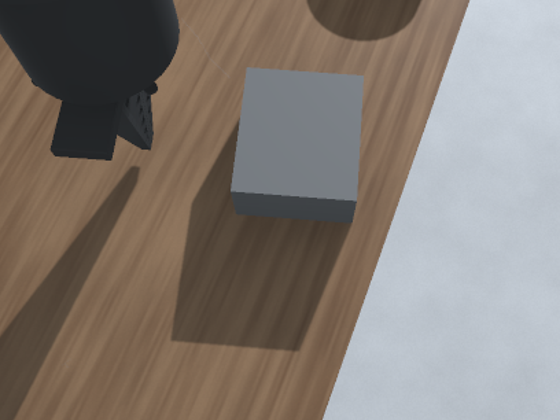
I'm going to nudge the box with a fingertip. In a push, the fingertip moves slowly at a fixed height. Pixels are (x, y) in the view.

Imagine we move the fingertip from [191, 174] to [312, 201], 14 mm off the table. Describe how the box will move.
It slides, and turns counterclockwise by about 40° (seen from above).
